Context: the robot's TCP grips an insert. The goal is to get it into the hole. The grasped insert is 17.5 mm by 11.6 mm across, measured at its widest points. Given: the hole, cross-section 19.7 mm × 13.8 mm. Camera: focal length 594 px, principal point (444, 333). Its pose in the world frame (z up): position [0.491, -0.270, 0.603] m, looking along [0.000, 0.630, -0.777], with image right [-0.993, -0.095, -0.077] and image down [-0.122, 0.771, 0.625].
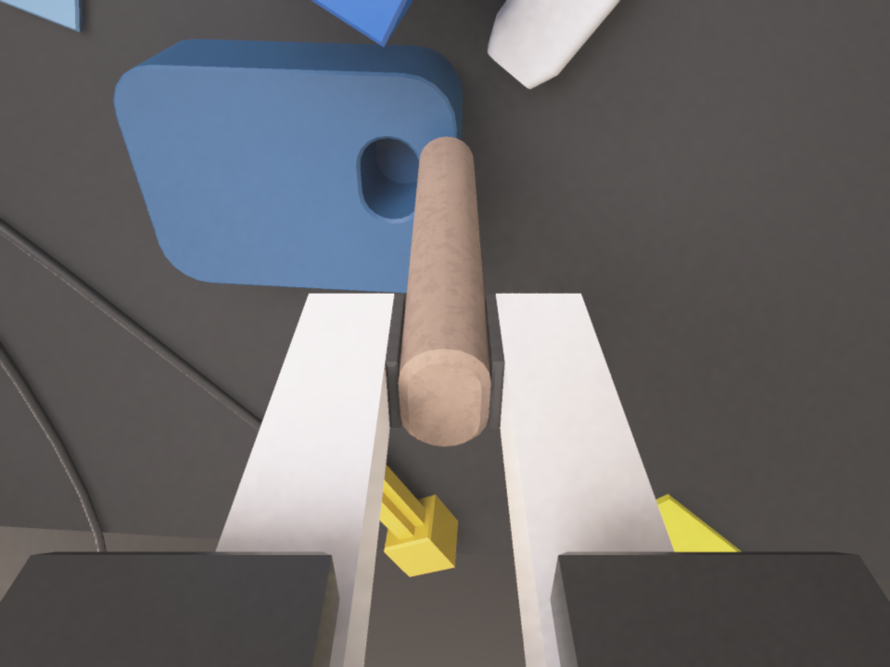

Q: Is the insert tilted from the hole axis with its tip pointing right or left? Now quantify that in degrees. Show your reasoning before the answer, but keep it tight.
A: Tip at (446, 174)
50 mm back along its center line: (445, 314)
If it were straight, that would be at (421, 311)
The difference has a component of 23.2 px right
At about 6.57 px/mm, that's 23.2 / 6.57 = 3.5 mm
Its rear end leans asin(3.5 / 50) = 4° that way, so its tip points left
Final answer: 4° left
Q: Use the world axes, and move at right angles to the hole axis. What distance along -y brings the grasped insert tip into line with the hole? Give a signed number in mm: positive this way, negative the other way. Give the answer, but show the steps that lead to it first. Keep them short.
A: Move right ≈ -11.6 mm, along [-0.98, 0.18, 0.00]
Move to the far side ≈ 7.5 mm, along [0.18, 0.98, 0.00]
y: -11.6 × 0.18 + 7.5 × 0.98 = 5.3 mm
Final answer: -5.3
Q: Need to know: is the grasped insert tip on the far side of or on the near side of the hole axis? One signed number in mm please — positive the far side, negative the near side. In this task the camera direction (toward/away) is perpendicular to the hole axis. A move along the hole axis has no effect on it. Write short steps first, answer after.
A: Tip at (446, 174), hole at (390, 181)
Gap along the axis ≈ 4.2 mm
Pushed straight in, it lands at (447, 166)
Its miss has a component of 31.2 px to the near side
Scale that way ≈ 4.15 px/mm
Offset = 31.2 / 4.15 = 7.5 mm
Final answer: -7.5
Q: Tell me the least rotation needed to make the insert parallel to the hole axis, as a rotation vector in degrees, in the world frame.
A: [0, 4, 0]
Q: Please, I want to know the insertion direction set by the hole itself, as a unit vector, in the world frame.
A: [0.00, 0.00, -1.00]
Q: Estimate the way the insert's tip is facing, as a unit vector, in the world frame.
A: [0.07, 0.00, -1.00]
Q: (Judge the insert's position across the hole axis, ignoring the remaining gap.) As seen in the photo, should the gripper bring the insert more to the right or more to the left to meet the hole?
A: It should bring it more to the left.
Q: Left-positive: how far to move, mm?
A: 11.6 mm
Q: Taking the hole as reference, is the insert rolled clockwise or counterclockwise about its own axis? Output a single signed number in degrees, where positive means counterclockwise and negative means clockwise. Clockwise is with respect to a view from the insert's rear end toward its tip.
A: 1
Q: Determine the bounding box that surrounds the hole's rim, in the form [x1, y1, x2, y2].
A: [359, 140, 420, 220]
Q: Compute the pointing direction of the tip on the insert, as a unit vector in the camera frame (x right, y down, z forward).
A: [0.01, -0.63, 0.77]
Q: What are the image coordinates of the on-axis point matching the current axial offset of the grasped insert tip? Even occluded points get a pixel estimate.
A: (387, 189)
